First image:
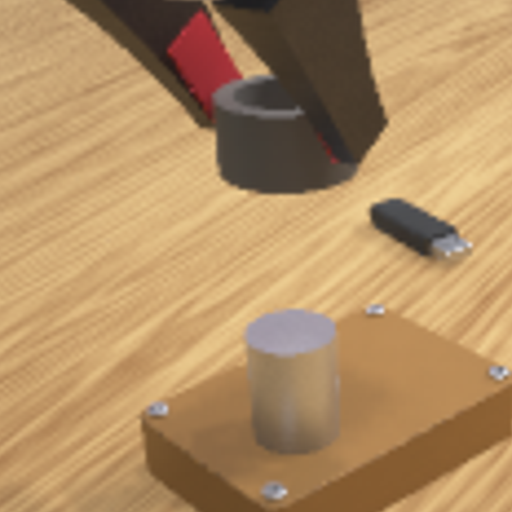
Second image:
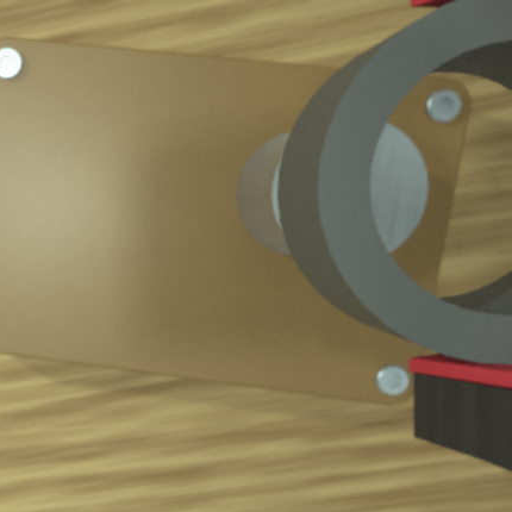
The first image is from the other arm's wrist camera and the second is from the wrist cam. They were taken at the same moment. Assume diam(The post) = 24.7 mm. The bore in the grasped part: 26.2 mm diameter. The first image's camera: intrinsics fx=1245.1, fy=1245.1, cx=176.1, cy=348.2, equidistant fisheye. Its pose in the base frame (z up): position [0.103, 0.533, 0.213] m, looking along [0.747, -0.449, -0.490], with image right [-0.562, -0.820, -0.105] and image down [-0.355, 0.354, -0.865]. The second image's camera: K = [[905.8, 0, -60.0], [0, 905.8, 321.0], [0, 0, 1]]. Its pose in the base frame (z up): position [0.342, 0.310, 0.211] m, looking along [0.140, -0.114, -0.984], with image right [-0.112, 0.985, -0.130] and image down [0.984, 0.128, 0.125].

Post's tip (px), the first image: [290, 331]
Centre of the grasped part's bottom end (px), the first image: [288, 168]
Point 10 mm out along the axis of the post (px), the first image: [287, 298]
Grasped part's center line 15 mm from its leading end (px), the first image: [286, 112]
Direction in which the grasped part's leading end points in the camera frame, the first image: [0.07, 0.87, 0.48]
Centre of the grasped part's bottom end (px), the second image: [436, 186]
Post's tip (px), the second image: [349, 191]
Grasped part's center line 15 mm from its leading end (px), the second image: [492, 181]
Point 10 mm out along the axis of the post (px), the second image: [369, 190]
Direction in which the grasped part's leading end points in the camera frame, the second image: [0.16, -0.11, 0.98]
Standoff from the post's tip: 45.4 mm
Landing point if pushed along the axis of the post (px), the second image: [325, 192]
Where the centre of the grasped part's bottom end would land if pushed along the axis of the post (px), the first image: [299, 325]

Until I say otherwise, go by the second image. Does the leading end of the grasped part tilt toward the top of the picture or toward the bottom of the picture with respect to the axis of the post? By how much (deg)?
Down, 1 degree

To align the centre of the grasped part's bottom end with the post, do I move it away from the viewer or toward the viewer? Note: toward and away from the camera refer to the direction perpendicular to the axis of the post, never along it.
Away

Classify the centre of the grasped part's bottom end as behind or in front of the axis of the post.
In front

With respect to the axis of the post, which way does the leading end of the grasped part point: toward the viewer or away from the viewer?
Away

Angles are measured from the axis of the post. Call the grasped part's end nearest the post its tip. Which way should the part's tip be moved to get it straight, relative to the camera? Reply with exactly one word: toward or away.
toward
